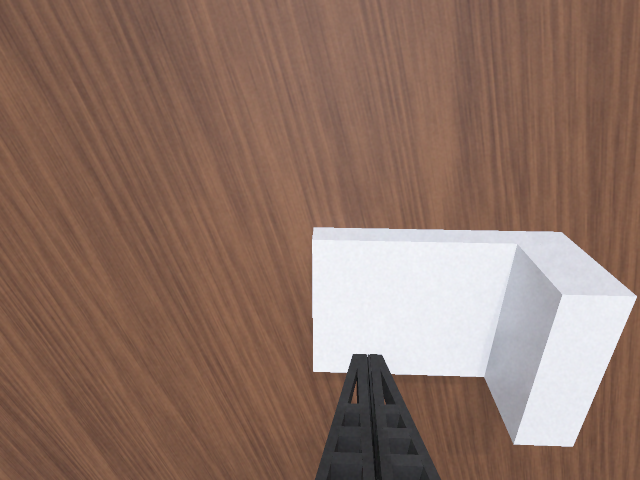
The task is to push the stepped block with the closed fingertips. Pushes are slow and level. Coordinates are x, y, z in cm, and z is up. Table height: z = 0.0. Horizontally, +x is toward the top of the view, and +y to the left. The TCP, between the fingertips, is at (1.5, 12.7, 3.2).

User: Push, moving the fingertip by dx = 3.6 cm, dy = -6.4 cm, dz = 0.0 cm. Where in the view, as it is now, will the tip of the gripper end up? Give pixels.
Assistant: (629, 258)

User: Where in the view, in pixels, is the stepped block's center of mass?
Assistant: (470, 320)

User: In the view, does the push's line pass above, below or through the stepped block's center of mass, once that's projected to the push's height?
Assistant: Above it

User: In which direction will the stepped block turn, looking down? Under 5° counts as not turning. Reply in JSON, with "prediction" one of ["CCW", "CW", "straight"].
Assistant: {"prediction": "CW"}

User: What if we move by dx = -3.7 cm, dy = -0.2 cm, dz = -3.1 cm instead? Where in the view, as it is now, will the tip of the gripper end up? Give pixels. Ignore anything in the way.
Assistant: (361, 373)

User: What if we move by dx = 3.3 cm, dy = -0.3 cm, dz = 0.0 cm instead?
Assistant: (384, 264)
